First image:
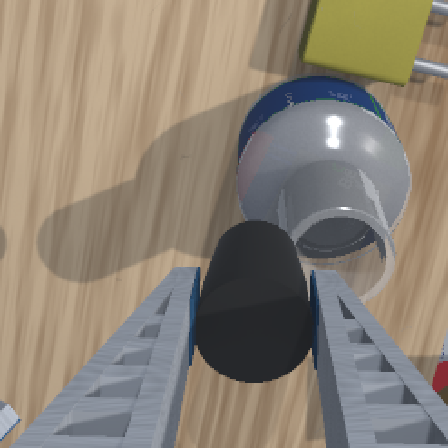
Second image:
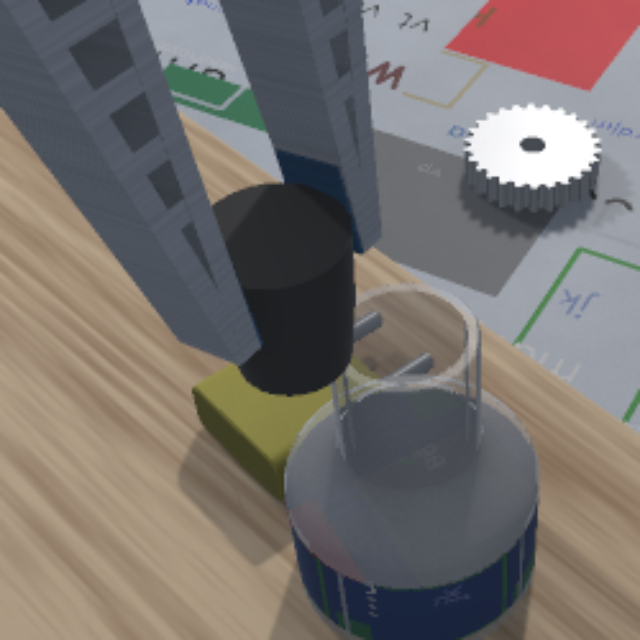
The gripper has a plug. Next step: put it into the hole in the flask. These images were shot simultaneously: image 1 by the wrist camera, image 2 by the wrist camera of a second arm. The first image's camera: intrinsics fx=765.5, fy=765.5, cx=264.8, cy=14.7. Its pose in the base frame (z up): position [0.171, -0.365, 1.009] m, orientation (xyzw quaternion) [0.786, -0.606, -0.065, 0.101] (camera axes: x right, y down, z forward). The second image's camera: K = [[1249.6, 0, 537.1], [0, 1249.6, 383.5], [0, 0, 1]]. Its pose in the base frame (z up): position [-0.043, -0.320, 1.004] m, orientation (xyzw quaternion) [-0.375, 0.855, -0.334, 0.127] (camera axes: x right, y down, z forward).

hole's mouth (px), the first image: [339, 259]
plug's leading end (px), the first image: [255, 257]
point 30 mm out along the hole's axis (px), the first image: [356, 341]
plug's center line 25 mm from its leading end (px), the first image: [253, 328]
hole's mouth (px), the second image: [403, 335]
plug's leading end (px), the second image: [295, 352]
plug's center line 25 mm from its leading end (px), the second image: [273, 237]
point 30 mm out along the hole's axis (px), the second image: [394, 201]
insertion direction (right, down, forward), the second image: [-0.03, 0.67, 0.74]
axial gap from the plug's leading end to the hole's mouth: 9.5 mm
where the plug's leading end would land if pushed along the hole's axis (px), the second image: [301, 391]
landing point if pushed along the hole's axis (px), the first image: [255, 235]
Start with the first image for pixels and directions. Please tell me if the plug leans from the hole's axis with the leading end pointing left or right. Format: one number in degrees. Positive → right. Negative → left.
1.2
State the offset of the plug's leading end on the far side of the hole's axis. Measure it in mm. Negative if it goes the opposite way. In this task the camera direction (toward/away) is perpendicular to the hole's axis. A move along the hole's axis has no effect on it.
-8.7
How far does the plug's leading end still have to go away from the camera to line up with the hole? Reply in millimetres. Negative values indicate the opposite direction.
8.7
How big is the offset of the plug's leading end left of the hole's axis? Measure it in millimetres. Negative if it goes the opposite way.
19.1
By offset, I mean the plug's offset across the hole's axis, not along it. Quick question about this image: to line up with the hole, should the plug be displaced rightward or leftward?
It should be displaced rightward.
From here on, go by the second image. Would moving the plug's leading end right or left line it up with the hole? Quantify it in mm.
right, 18.2 mm
